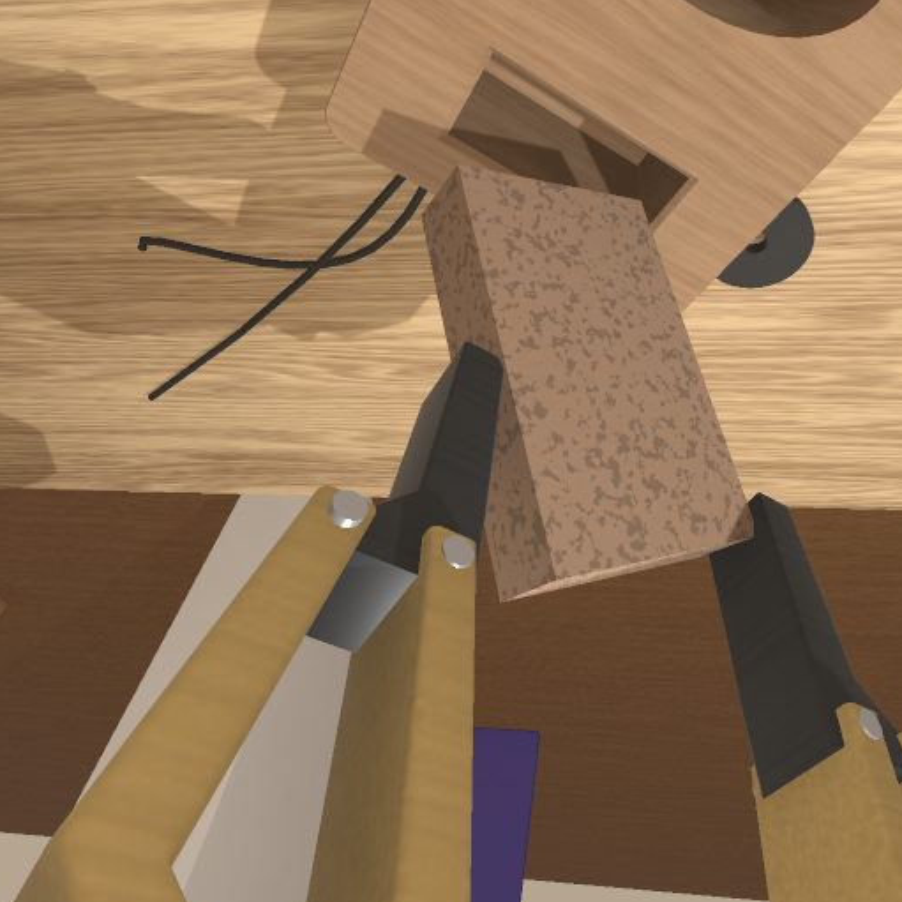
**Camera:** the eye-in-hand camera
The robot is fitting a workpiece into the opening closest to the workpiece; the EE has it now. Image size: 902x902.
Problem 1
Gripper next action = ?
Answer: Tilt the workpiece's rear end 24 deg to the left and 22 deg nearer to the camera, pivoting on its tip. Shift the workpiece 5.2 mm to the right and 4.9 mm nearer to the camera. Then slide it straight in.
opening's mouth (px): (568, 159)
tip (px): (536, 207)
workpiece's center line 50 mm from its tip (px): (589, 395)
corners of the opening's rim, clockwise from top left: (491, 55), (689, 181), (633, 246), (446, 136)
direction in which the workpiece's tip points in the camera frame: [-0.25, -0.89, 0.39]
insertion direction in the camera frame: [0.09, -0.64, 0.76]
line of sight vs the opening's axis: 28 deg
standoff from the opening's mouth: 18.6 mm
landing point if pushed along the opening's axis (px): (545, 170)
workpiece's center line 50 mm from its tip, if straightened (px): (503, 342)
